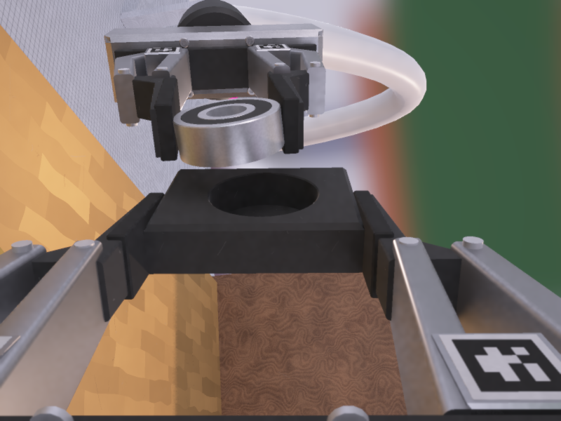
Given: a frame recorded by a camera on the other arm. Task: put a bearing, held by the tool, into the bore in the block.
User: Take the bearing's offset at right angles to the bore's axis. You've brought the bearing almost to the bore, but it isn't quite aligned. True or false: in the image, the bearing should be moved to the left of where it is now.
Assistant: False
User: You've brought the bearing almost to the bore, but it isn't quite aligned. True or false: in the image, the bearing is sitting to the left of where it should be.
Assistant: True
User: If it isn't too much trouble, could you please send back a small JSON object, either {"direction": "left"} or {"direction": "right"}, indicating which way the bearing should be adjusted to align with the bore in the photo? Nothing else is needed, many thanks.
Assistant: {"direction": "right"}
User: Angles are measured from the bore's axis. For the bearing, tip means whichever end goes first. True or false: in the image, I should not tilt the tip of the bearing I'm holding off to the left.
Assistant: False
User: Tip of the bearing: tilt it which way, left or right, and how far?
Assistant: 5° to the left
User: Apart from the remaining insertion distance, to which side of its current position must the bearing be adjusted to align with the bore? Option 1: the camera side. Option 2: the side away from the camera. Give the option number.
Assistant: 1
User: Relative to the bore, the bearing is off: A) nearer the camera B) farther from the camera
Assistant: B
